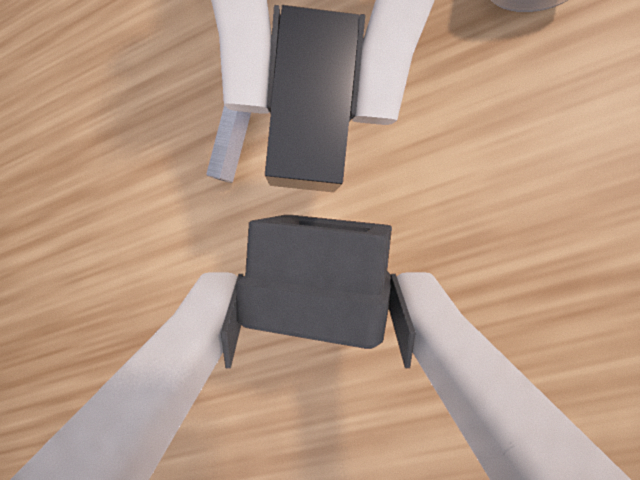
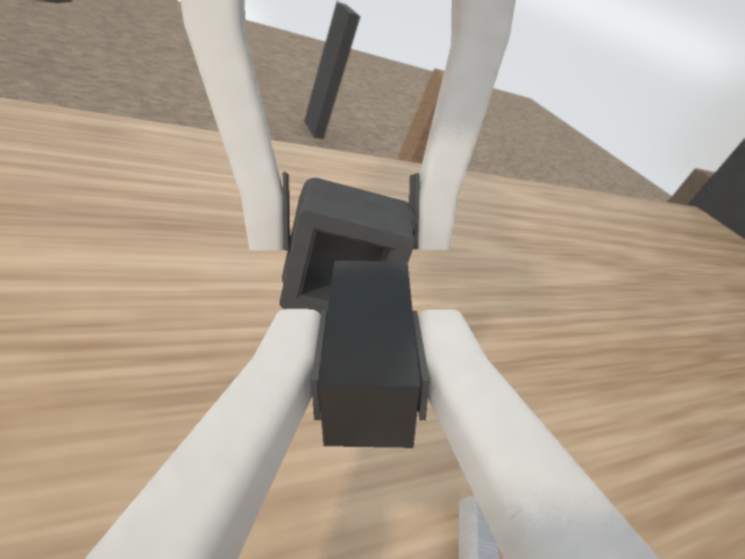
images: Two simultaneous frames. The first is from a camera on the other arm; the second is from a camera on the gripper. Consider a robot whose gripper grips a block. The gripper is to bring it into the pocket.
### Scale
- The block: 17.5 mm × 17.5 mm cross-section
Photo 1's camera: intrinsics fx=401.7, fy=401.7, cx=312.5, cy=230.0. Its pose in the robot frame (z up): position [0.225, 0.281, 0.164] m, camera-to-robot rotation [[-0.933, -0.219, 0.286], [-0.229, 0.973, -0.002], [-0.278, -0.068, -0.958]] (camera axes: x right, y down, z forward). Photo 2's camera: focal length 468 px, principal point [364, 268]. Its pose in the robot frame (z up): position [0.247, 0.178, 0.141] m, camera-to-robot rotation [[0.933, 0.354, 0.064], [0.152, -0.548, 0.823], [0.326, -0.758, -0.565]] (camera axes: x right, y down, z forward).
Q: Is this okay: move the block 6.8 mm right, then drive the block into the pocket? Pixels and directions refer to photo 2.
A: Not yet. That move goes the wrong way. Swing the block's tail end 7.5 degrees to the near side, pivoting on its leading end. Turn it 15.2 degrees clockwise, as seen from its tail end. Shift the block 6.8 mm left. Then push it straight in.

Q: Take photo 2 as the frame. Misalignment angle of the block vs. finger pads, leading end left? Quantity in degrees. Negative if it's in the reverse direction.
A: -1.1
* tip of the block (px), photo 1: [302, 185]
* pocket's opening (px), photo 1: [327, 223]
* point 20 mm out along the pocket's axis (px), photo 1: [335, 140]
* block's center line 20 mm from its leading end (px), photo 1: [311, 103]
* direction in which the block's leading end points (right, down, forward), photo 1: [-0.10, 0.99, -0.02]
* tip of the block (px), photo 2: [370, 289]
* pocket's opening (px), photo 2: [344, 274]
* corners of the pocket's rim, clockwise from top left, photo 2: [316, 232], [390, 251], [370, 313], [300, 296]
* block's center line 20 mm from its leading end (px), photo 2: [369, 347]
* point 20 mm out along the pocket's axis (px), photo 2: [341, 316]
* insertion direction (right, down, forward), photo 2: [0.00, -0.46, 0.89]
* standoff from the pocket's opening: 8.7 mm
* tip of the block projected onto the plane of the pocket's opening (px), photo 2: [370, 273]
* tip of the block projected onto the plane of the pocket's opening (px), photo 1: [299, 221]
